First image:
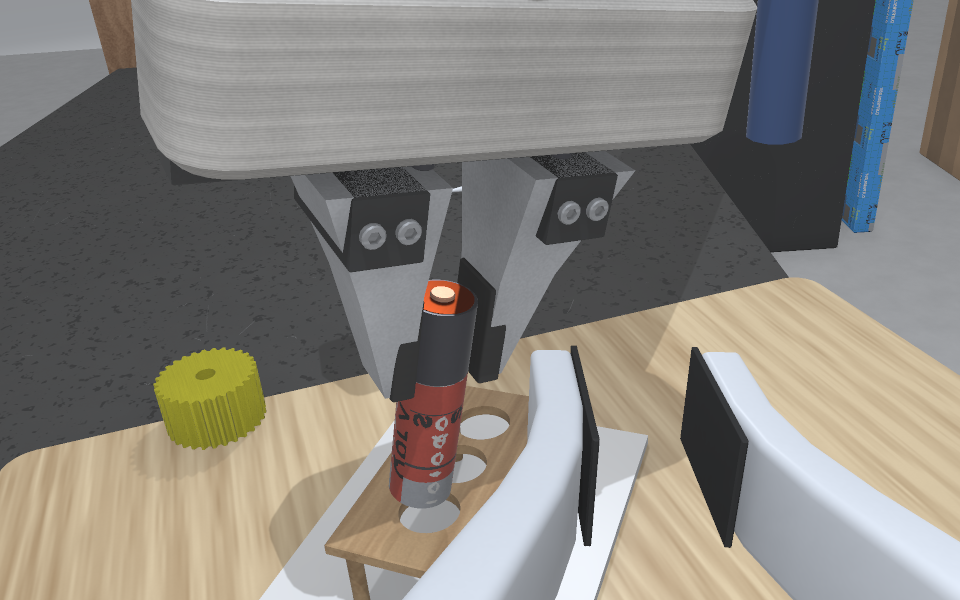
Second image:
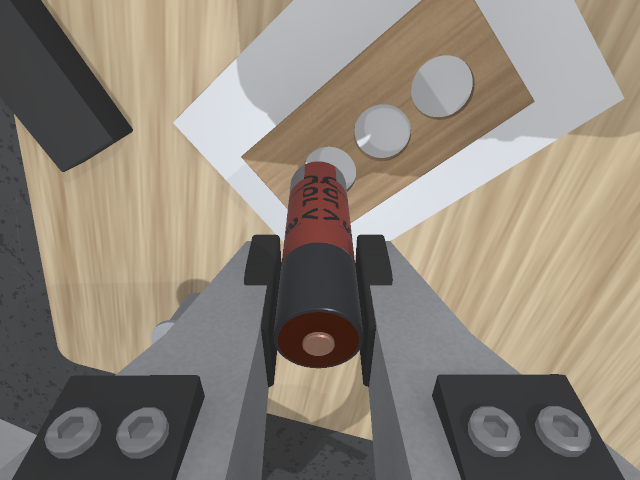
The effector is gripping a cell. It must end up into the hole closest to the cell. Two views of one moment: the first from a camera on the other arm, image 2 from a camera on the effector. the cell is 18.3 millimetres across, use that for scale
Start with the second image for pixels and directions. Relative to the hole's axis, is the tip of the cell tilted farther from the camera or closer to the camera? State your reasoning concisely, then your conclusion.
Tip at (318, 186)
50 mm back along its center line: (318, 290)
If it were straight, that would be at (284, 268)
The difference has a component of 10.6 px farther from the camera
At about 3.55 px/mm, that's 10.6 / 3.55 = 3.0 mm
Its back end leans asin(3.0 / 50) = 3° that way, so its tip points closer to the camera
=> closer
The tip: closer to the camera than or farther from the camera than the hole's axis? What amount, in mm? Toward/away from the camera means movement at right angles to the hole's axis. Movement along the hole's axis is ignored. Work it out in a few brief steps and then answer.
The second image: tip at (318, 186), hole at (329, 172)
The first image: tip at (419, 486), hole at (429, 510)
Let g be the gap along the axis, d the offset away from the second image's camera, and s the offset to the right in the second image
s ≈ -1.9 mm
In the second image it looks 5.4 mm out along the axis: 0.36 g + 0.93 d + 0.02 s = 5.4
In the first image it looks 7.1 mm out along the axis: 0.74 g - 0.68 d + 0.01 s = 7.1
Solving: g = 11.1 mm, d = 1.6 mm
=> 1.6 mm farther
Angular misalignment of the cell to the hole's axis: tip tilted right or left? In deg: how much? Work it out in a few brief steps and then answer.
Tip at (318, 186)
50 mm back along its center line: (318, 290)
If it were straight, that would be at (284, 268)
The difference has a component of 39.9 px right
At about 4.38 px/mm, that's 39.9 / 4.38 = 9.1 mm
Its back end leans asin(9.1 / 50) = 10° that way, so its tip points left
=> 10° left
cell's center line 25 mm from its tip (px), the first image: (427, 419)
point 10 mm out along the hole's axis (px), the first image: (426, 485)
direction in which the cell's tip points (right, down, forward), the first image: [-0.12, 0.85, 0.51]
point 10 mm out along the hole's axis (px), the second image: (325, 183)
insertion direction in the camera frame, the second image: [0.15, -0.48, 0.86]
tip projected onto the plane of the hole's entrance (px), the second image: (323, 174)
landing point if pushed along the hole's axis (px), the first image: (423, 515)
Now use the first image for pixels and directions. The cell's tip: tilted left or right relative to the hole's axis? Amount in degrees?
11° left
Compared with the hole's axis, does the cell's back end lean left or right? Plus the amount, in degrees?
11° right
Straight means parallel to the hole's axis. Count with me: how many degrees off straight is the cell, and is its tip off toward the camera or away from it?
3 degrees, away from the camera.
